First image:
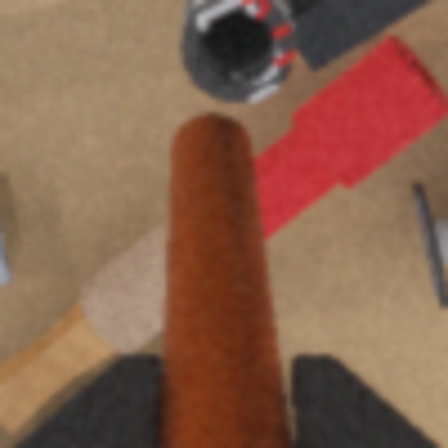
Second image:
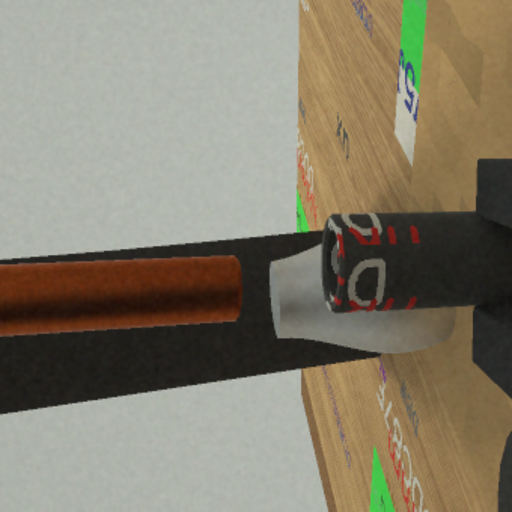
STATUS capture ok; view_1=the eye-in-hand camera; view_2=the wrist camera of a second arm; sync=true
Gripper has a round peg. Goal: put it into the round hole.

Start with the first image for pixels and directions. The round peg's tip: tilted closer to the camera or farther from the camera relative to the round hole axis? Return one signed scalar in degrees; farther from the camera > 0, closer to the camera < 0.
1

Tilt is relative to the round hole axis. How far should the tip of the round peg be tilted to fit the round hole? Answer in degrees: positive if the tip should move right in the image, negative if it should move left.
+2°

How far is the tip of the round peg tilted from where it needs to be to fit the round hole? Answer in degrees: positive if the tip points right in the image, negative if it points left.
-2°

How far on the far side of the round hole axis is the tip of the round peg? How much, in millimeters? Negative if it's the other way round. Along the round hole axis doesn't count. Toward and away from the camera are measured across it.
7.3

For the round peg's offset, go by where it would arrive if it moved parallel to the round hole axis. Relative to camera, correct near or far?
Near
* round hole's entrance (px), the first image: [237, 50]
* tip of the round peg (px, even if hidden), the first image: [211, 149]
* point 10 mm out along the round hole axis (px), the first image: [238, 81]
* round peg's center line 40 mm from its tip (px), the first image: [221, 349]
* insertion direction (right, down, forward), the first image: [0.00, -0.30, 0.96]
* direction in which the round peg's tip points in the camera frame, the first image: [-0.03, -0.27, 0.96]
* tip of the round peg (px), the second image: [237, 288]
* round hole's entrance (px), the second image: [330, 263]
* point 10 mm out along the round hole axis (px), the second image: [255, 266]
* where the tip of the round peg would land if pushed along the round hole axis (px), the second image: [319, 284]
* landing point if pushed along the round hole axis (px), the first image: [212, 110]

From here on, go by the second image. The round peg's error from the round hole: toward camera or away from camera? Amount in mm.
Away from camera, 7.3 mm.
